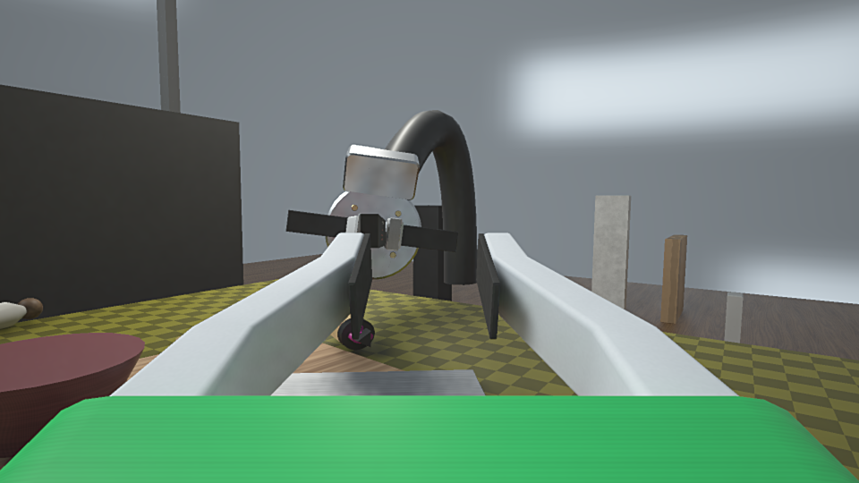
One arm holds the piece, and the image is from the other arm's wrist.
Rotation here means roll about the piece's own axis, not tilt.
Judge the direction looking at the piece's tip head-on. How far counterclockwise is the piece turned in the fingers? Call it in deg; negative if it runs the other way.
7

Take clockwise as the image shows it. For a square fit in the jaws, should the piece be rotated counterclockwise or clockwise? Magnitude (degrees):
Clockwise, 7°

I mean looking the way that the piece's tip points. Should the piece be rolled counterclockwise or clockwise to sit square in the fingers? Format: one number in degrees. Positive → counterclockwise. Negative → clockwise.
7

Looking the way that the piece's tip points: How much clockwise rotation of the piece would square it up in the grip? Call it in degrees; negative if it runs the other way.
-7
